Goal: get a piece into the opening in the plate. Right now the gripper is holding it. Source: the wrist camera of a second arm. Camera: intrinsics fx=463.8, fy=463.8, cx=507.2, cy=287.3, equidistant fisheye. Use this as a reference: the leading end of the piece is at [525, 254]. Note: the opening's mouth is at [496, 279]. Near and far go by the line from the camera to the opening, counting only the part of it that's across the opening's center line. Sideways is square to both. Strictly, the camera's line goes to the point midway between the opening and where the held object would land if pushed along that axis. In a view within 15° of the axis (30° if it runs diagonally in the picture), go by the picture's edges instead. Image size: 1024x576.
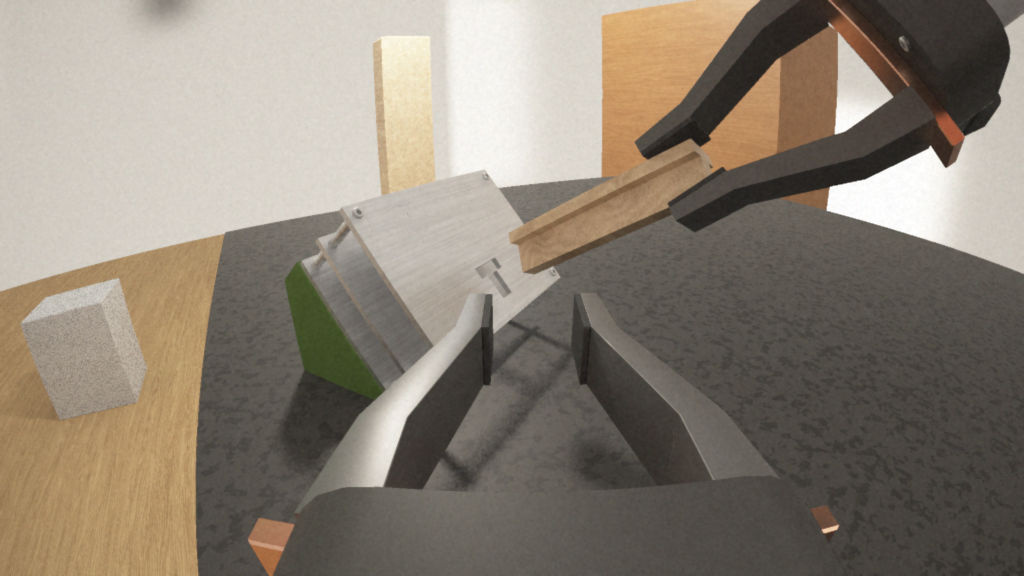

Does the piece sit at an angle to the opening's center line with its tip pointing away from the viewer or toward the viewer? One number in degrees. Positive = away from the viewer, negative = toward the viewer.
6

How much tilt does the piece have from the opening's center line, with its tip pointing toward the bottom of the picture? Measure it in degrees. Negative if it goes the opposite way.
-8

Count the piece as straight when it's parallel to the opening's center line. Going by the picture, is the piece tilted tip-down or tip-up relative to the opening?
tip-up

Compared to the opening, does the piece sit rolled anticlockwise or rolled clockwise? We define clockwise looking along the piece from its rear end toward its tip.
Clockwise

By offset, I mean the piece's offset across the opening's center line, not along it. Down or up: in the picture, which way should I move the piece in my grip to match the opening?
down

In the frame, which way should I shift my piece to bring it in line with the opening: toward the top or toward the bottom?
bottom

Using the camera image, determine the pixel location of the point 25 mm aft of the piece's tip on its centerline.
[564, 236]

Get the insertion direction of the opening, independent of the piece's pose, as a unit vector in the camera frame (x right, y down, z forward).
[-0.68, 0.46, 0.58]

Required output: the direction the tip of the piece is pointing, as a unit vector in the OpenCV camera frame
[-0.70, 0.30, 0.65]

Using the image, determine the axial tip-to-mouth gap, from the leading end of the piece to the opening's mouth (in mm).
22.7 mm

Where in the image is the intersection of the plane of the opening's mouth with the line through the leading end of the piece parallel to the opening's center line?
[494, 276]

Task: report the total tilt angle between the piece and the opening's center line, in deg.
10°
